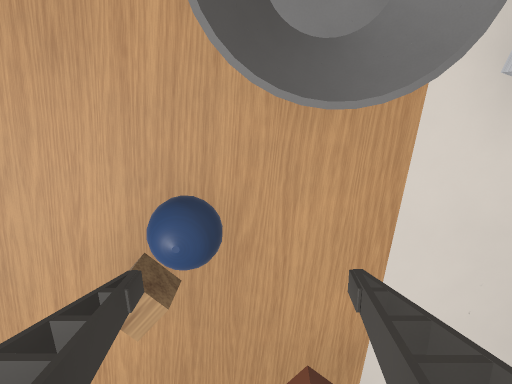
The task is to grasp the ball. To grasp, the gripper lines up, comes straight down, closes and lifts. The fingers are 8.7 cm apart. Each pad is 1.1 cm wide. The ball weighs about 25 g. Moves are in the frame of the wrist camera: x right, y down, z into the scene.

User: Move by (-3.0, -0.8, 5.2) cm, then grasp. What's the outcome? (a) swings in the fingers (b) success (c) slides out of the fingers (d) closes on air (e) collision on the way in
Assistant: b
